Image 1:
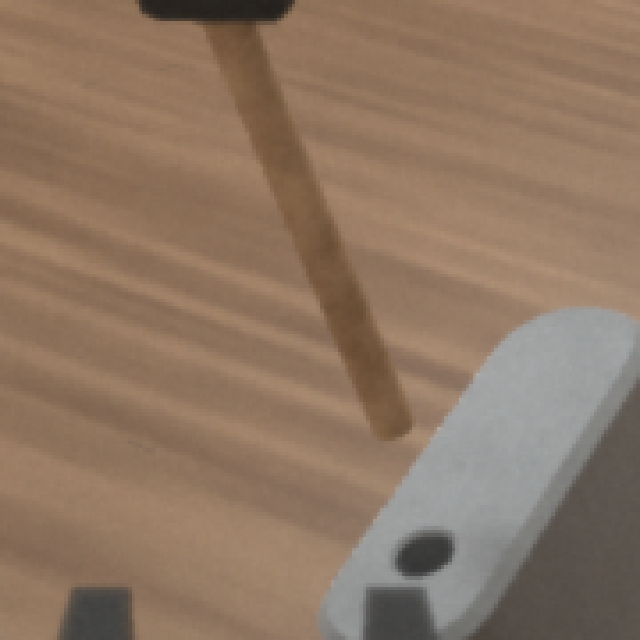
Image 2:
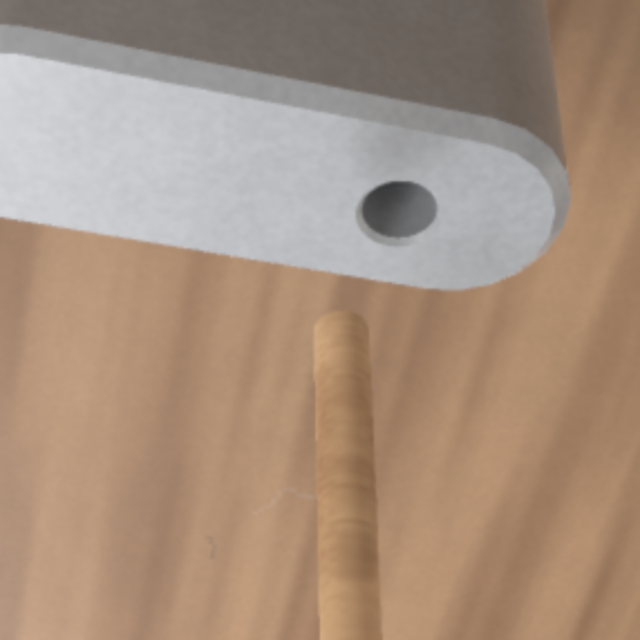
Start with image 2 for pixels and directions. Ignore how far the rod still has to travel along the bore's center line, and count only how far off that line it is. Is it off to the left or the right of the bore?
left
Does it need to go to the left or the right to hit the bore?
right
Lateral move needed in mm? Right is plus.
4.7 mm
